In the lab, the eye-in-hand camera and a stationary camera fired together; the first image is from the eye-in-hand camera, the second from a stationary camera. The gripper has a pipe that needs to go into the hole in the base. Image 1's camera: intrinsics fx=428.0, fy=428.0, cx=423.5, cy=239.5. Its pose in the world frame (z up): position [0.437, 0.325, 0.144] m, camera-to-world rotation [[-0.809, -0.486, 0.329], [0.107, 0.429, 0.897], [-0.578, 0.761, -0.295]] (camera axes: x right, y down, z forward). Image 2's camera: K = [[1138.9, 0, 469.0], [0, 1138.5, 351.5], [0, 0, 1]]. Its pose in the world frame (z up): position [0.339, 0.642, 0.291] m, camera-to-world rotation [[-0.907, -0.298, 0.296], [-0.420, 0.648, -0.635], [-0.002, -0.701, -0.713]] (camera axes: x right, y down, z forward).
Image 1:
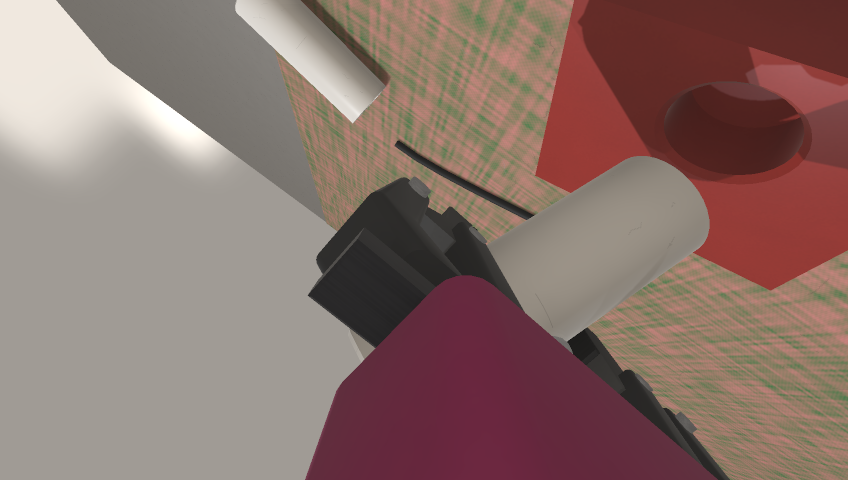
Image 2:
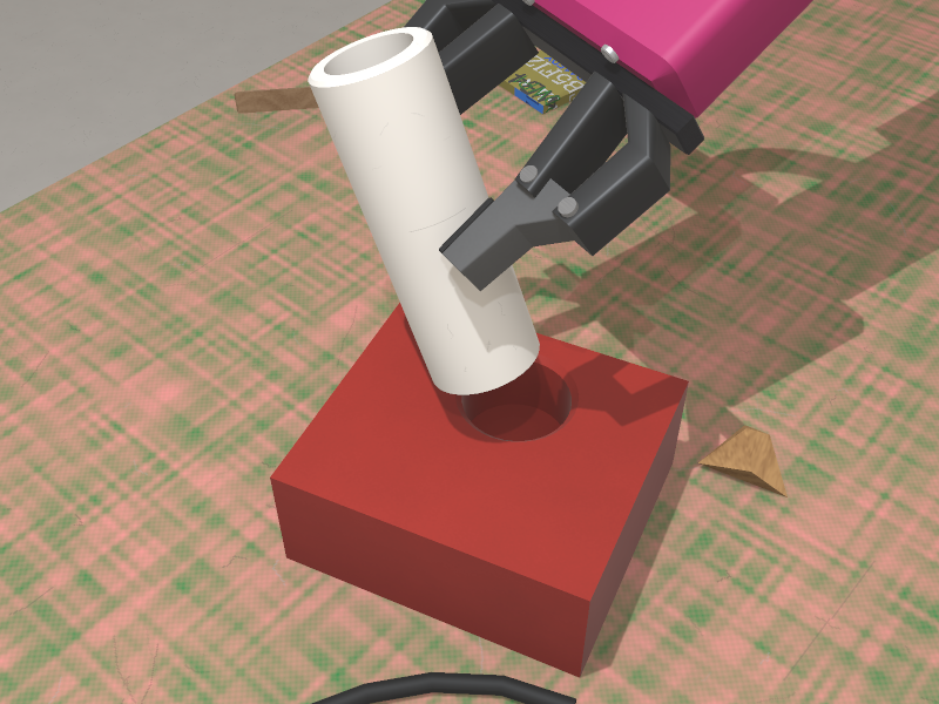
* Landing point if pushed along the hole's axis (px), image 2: (484, 412)
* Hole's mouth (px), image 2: (517, 394)
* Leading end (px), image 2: (485, 359)
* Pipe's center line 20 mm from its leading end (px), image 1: (602, 240)

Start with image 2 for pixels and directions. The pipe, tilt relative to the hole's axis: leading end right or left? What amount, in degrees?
19° right

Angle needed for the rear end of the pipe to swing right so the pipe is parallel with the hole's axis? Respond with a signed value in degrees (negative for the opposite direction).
19
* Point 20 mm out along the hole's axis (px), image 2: (518, 347)
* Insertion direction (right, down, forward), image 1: [0.58, -0.76, 0.29]
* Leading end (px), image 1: (655, 206)

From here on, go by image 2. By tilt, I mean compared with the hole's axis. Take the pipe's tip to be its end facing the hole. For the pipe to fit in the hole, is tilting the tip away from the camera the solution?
Yes

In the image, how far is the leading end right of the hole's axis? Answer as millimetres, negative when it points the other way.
-9.4
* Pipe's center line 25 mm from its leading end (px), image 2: (456, 285)
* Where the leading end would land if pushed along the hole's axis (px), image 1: (686, 151)

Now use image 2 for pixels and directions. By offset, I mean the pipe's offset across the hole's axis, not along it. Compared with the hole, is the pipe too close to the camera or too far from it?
Too close

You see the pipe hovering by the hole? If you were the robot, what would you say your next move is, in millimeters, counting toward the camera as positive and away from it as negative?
-7.4 mm
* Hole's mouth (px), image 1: (724, 137)

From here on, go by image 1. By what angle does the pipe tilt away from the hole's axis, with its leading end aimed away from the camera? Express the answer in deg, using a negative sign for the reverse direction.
6

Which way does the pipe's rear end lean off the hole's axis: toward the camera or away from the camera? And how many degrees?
6° toward
